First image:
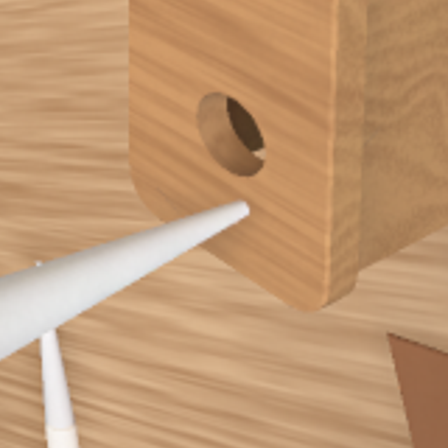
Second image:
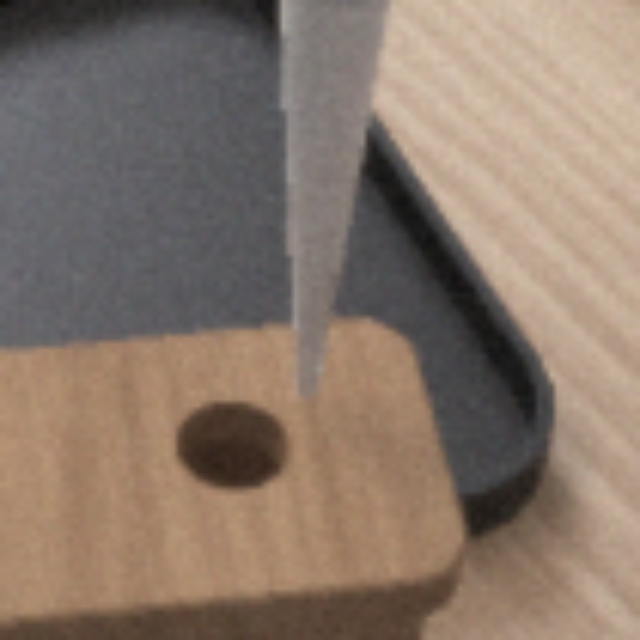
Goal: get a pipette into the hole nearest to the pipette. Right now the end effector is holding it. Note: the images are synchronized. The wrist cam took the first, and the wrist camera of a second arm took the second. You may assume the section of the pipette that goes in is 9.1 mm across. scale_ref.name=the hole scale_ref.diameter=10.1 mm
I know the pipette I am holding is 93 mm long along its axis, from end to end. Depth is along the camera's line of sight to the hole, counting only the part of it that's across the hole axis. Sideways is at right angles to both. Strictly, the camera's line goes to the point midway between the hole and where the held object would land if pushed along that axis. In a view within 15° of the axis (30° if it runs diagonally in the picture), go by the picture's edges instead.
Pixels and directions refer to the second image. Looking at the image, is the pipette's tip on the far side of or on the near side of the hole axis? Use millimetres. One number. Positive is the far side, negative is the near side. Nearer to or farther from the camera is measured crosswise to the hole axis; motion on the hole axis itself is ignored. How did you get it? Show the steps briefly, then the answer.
The second image: tip at (306, 392), hole at (233, 445)
The first image: tip at (242, 207), hole at (230, 134)
Let g be the gap along the axis, d the offset away from the second image's camera, and s the offset to the right in the second image
s ≈ 6.1 mm
In the second image it looks 5.3 mm out along the axis: 0.63 g + 0.78 d - 0.01 s = 5.3
In the first image it looks 2.9 mm out along the axis: 0.75 g - 0.36 d + 0.55 s = 2.9
Solving: g = 1.9 mm, d = 5.3 mm
Answer: +5.3
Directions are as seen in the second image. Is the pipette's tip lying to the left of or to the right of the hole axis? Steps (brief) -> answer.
Tip at (306, 392), hole at (233, 445)
Gap along the axis ≈ 2.0 mm
Pushed straight in, it lands at (305, 406)
Its miss has a component of 68.7 px right
Scale that way ≈ 11.34 px/mm
Offset = 68.7 / 11.34 = 6.1 mm
Answer: right
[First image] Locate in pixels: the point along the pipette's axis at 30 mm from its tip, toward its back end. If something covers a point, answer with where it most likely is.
(52, 292)
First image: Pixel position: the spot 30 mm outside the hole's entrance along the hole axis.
(41, 215)
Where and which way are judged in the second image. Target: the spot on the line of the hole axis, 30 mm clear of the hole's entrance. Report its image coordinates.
(251, 212)
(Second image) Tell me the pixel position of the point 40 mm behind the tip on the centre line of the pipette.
(330, 68)
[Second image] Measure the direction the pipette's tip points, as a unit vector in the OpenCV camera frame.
[0.05, 0.72, 0.70]
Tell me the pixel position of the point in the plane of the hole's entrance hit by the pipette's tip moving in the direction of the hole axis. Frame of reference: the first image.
(254, 202)
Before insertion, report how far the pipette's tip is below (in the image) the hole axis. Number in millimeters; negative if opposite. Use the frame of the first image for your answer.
+7.7
